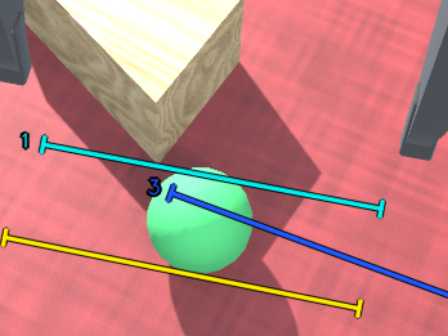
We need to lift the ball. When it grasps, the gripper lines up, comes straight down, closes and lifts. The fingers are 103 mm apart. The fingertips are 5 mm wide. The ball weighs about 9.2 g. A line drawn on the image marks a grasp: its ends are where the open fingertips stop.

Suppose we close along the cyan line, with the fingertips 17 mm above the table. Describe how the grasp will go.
It slips out as the fingers close.
